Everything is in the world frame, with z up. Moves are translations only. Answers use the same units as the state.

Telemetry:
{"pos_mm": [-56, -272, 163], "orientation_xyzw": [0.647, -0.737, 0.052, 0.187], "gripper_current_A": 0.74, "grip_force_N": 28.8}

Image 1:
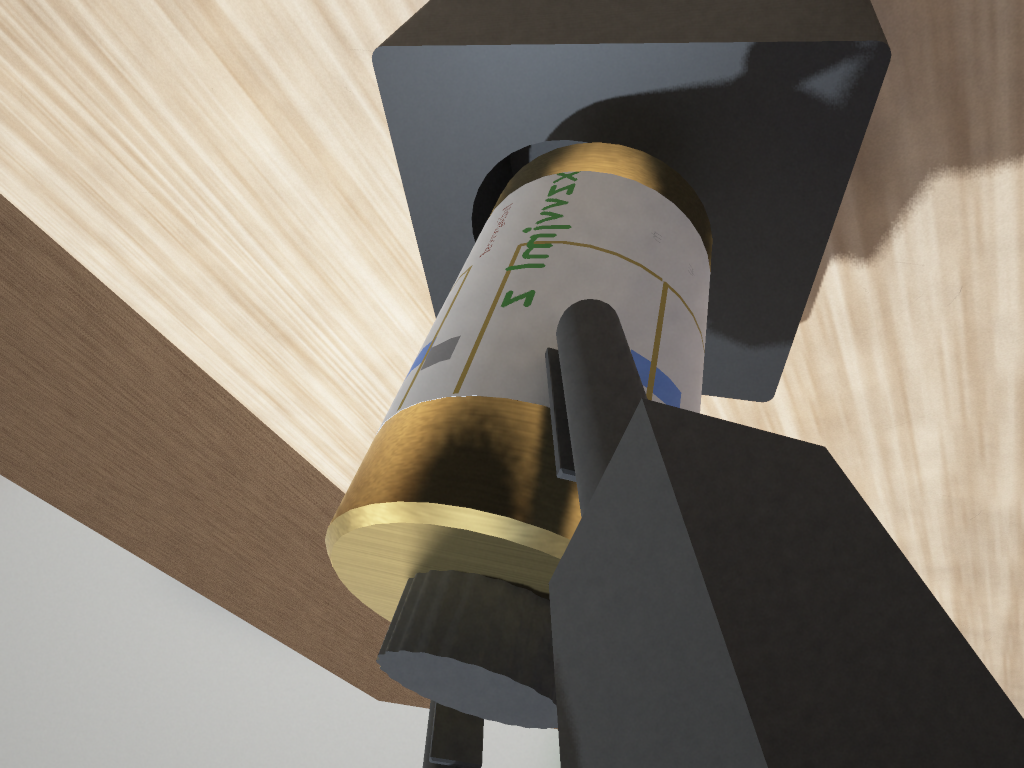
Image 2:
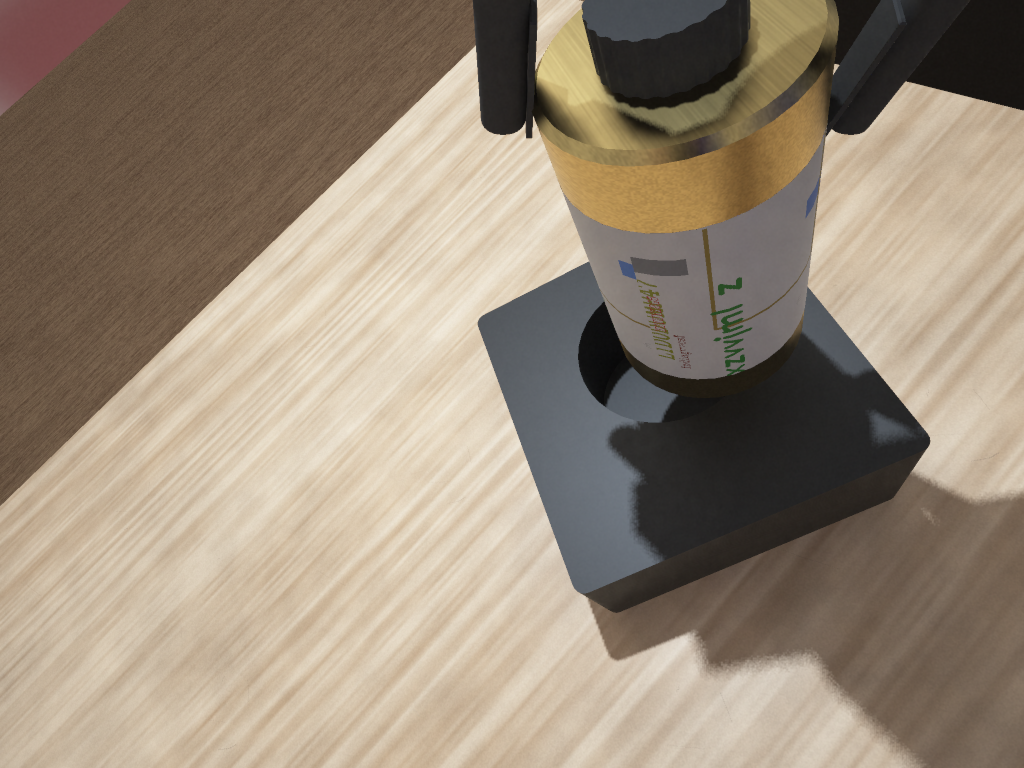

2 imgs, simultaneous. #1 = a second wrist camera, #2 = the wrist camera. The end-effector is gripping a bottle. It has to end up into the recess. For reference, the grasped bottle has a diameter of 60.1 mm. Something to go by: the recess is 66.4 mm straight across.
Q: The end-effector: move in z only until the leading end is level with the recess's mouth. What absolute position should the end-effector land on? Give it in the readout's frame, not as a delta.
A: [-56, -272, 140]
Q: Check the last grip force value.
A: 28.8 N
